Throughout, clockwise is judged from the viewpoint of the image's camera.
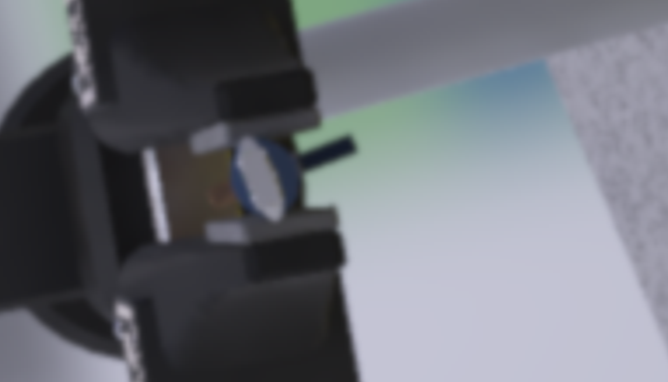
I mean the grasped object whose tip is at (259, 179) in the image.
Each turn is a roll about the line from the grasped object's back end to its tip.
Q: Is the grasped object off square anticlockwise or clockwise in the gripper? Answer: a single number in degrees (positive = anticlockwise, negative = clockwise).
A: 12
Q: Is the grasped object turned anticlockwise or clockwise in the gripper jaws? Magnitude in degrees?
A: 12° anticlockwise
